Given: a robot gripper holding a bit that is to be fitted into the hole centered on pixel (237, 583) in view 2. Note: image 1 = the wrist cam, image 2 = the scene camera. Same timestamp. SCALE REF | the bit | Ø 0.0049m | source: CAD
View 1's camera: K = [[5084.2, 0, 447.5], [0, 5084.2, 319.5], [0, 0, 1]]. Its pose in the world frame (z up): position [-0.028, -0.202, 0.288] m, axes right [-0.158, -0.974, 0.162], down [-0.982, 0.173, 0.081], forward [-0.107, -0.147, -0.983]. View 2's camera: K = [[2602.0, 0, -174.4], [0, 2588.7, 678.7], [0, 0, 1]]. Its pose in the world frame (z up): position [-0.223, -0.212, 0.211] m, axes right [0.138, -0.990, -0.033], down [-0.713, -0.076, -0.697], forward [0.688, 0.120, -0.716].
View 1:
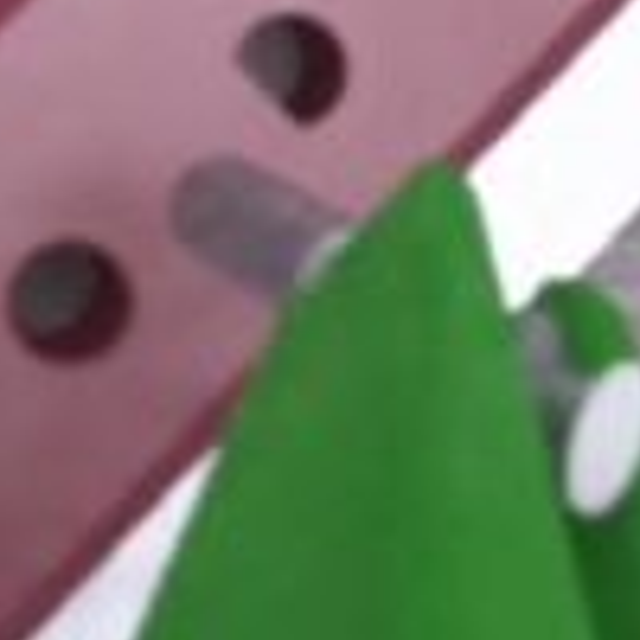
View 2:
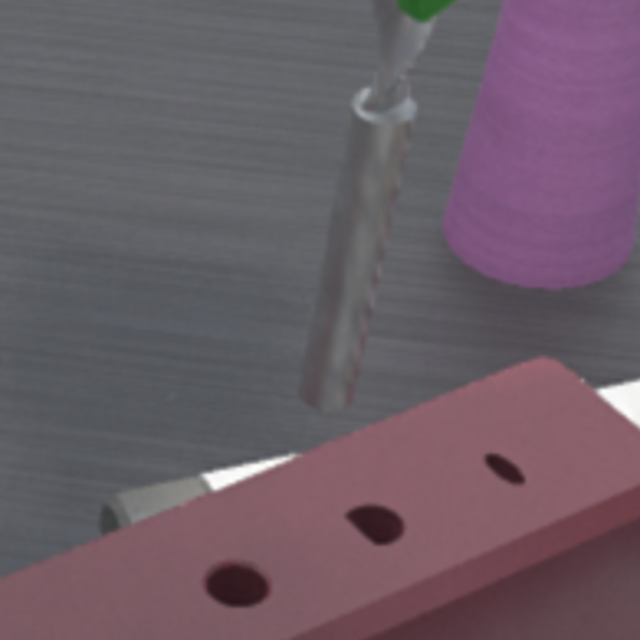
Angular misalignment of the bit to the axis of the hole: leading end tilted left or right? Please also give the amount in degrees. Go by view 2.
Left, 3°

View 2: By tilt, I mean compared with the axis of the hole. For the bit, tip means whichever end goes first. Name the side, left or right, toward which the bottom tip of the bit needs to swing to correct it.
right

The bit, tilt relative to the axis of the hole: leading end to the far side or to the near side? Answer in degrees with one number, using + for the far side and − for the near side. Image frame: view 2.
3

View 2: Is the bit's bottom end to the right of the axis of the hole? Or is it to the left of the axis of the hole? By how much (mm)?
Right, 6 mm

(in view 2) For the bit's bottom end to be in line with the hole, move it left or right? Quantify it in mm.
Left, 6 mm

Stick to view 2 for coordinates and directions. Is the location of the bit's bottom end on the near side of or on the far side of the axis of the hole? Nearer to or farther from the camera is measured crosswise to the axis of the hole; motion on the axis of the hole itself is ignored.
Far side

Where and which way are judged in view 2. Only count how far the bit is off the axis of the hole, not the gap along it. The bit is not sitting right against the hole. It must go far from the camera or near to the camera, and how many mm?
Near to the camera, by 5 mm.
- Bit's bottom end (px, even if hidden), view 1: (220, 208)
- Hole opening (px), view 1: (70, 303)
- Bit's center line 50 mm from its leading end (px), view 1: (471, 356)
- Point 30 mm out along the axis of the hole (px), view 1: (134, 359)
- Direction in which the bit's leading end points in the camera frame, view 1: [-0.22, -0.12, 0.97]
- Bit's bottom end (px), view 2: (324, 396)
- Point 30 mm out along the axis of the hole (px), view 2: (266, 321)
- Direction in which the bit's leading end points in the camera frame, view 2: [-0.01, 0.66, 0.76]
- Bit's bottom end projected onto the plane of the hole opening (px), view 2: (303, 552)
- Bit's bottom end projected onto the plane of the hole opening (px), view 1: (174, 185)

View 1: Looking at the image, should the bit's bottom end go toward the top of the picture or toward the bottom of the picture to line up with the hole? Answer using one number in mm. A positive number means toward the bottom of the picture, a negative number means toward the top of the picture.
6

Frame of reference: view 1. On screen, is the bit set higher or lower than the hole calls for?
higher
